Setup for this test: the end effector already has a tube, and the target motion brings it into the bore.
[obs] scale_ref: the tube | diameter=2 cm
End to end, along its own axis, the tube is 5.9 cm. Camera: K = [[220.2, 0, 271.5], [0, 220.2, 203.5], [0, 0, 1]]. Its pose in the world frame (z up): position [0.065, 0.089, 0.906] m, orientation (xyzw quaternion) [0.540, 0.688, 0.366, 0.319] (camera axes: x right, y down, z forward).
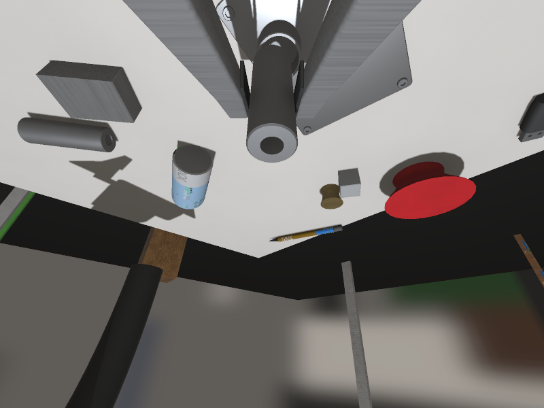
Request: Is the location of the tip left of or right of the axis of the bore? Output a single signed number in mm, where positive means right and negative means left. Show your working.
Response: Tip at [271, 66], bore at [278, 59]
Gap along the axis ≈ 4.5 mm
Pushed straight in, it lands at [272, 61]
Its miss has a component of 6.2 px left
Scale that way ≈ 1.87 px/mm
Offset = 6.2 / 1.87 = 3.3 mm
Answer: -3.3
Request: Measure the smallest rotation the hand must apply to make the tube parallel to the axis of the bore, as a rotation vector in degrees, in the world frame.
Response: [2, 0, 0]
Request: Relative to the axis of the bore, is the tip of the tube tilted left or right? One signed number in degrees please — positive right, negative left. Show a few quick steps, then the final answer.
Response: Tip at [271, 66]
50 mm back along its center line: [271, 129]
If it were straight, that would be at [266, 129]
The difference has a component of 5.4 px right
At about 2.46 px/mm, that's 5.4 / 2.46 = 2.2 mm
Its tail end leans asin(2.2 / 50) = 3° that way, so its tip points left
Answer: -3
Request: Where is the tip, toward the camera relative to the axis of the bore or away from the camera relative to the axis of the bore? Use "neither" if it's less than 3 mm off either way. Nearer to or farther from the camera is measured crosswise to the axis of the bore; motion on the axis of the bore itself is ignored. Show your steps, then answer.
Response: Tip at [271, 66], bore at [278, 59]
Gap along the axis ≈ 4.5 mm
Pushed straight in, it lands at [272, 61]
Its miss has a component of 3.1 px away from the camera
Scale that way ≈ 2.02 px/mm
Offset = 3.1 / 2.02 = 1.5 mm
Answer: neither
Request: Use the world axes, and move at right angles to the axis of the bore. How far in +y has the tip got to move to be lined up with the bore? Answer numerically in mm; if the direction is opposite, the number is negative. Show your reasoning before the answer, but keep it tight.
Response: Move right ≈ 3.3 mm, along [-0.15, 0.99, 0.00]
Move away from the camera ≈ -1.5 mm, along [0.99, 0.15, 0.00]
y: 3.3 × 0.99 + -1.5 × 0.15 = 3.0 mm
Answer: +3.0
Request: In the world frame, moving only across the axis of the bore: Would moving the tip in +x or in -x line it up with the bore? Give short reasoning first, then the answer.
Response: Move right ≈ 3.3 mm, along [-0.15, 0.99, 0.00]
Move away from the camera ≈ -1.5 mm, along [0.99, 0.15, 0.00]
x: 3.3 × -0.15 + -1.5 × 0.99 = -2.0 mm
Answer: -x
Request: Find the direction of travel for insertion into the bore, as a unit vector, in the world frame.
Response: [0.00, 0.00, -1.00]
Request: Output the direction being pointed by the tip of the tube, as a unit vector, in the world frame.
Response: [0.01, -0.04, -1.00]
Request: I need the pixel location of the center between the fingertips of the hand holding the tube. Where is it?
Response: [271, 107]
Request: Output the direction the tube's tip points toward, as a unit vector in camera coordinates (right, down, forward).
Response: [0.00, -0.85, 0.53]
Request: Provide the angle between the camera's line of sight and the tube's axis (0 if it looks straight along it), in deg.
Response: 26
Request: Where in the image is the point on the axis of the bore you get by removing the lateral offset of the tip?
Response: [278, 63]
